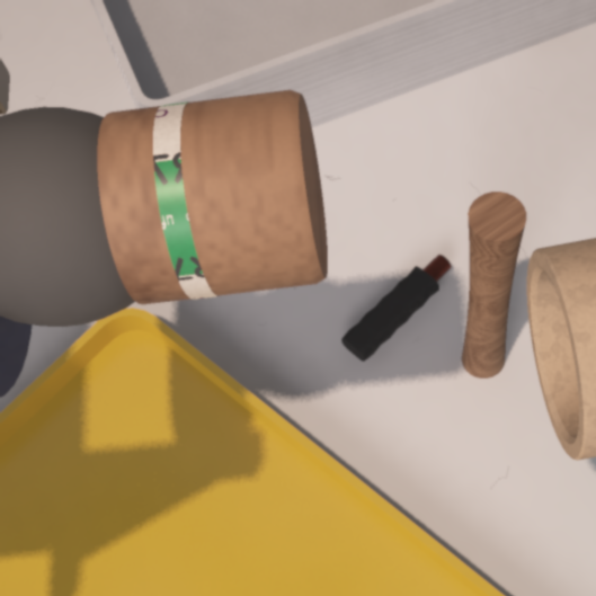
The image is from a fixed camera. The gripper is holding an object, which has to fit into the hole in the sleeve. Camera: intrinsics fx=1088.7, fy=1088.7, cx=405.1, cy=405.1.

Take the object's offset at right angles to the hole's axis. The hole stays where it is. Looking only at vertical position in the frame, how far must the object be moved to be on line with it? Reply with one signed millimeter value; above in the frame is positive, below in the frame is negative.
-35.8 mm
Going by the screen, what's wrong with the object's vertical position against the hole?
It's high
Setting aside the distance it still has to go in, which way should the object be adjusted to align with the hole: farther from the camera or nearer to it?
Farther
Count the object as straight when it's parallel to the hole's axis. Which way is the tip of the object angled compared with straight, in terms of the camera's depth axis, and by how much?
Toward the camera, 5°
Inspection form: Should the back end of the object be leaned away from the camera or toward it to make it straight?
The back end should be leaned 5° toward the camera.
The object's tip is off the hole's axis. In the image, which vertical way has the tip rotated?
Down
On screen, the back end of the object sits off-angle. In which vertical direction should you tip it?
Down
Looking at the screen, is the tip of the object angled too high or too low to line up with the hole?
Too low
